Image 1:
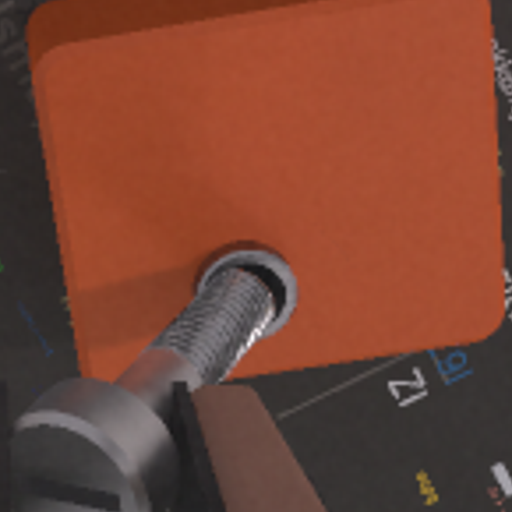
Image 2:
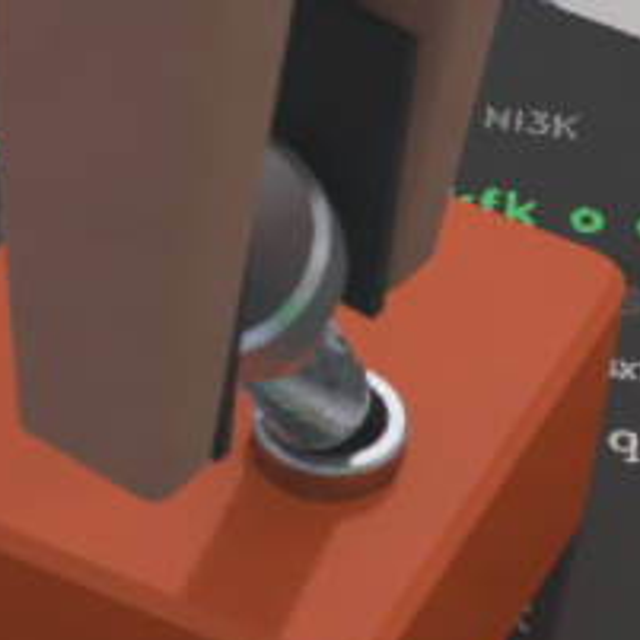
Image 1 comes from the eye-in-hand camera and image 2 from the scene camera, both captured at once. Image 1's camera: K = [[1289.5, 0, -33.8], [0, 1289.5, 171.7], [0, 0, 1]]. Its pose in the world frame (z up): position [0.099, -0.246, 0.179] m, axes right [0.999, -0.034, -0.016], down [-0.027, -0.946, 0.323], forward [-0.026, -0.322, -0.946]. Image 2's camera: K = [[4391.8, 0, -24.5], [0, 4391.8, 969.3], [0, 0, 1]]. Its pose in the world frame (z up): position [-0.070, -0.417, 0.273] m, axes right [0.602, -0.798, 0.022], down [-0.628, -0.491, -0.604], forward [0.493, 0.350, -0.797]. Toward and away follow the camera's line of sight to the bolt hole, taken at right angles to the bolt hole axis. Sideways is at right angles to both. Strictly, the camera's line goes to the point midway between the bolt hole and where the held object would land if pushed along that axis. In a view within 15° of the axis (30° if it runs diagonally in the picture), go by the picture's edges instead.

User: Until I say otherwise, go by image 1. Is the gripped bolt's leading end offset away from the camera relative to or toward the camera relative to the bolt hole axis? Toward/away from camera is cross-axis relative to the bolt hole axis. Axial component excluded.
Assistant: toward
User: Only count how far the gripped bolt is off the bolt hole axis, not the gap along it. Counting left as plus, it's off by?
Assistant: 0.7 mm
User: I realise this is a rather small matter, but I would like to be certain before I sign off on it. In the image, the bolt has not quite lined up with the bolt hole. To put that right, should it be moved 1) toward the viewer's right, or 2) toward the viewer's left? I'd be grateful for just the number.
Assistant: 1
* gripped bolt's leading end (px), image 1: (241, 300)
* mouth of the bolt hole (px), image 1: (248, 298)
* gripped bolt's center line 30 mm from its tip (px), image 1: (115, 440)
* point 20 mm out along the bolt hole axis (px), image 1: (287, 383)
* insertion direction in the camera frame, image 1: [0.02, -0.32, 0.95]
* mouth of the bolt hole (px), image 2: (330, 414)
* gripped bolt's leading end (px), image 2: (316, 397)
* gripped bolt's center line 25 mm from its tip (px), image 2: (250, 300)
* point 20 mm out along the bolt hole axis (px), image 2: (356, 207)
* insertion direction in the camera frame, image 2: [-0.02, 0.60, 0.80]
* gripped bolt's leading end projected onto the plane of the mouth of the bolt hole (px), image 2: (314, 418)
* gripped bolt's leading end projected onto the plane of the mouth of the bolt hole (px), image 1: (238, 293)
